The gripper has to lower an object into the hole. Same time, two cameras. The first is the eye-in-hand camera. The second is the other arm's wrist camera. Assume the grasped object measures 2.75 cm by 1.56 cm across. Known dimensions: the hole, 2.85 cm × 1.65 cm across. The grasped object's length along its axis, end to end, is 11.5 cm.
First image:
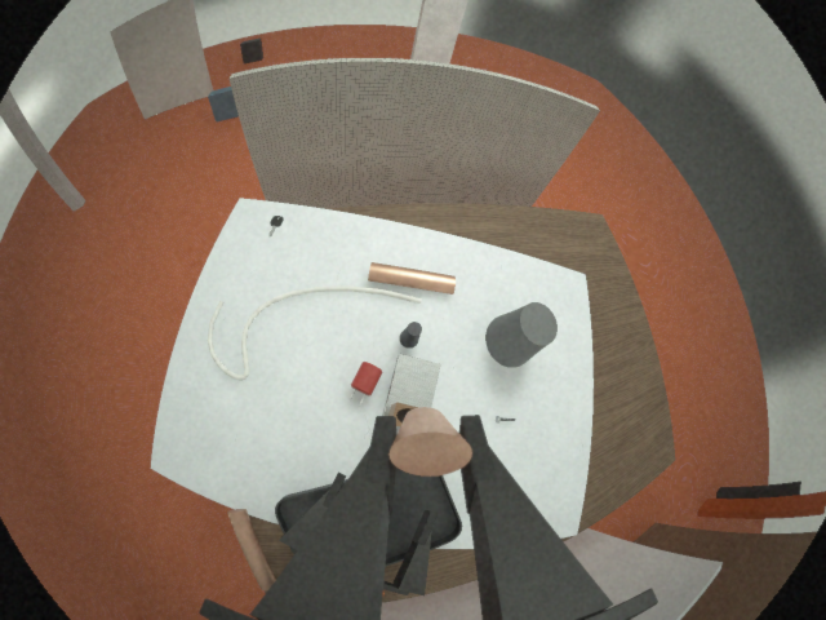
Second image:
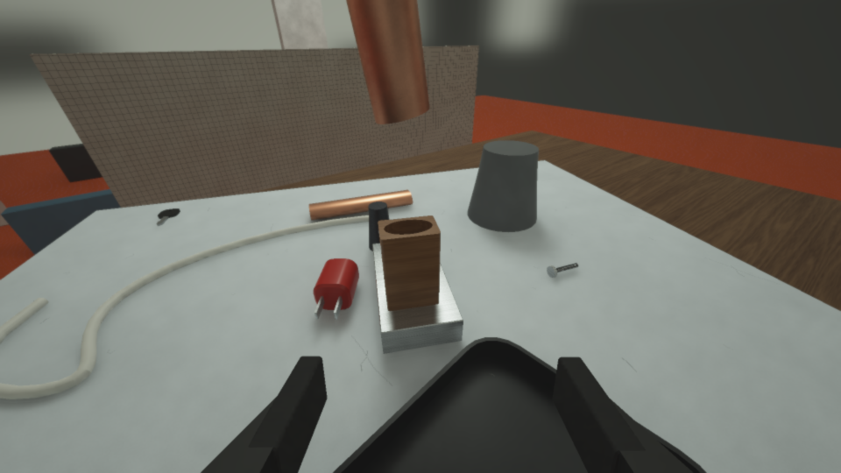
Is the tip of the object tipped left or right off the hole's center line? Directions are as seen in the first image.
Right
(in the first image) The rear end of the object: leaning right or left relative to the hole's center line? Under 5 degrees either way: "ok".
Left
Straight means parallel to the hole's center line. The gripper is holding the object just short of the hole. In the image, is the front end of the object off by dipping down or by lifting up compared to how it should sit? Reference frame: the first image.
up
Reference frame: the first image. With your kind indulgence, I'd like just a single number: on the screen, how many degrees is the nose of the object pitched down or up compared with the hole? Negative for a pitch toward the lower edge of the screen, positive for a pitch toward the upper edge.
+6°
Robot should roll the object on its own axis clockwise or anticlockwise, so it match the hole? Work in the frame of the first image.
clockwise
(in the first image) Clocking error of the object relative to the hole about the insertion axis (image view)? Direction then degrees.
CCW 14 deg
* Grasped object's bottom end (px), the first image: (424, 417)
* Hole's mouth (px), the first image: (411, 417)
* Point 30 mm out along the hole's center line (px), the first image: (417, 417)
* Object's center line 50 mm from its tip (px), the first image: (426, 427)
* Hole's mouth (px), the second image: (408, 226)
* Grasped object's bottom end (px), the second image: (402, 114)
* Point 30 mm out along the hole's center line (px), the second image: (406, 177)
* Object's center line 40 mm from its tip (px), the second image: (384, 10)
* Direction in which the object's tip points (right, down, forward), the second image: [0.14, 0.74, 0.66]
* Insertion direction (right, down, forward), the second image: [0.01, 0.85, 0.53]
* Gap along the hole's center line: 61.2 mm
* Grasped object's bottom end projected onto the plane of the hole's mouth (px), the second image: (407, 226)
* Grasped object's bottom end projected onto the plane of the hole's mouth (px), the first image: (411, 417)
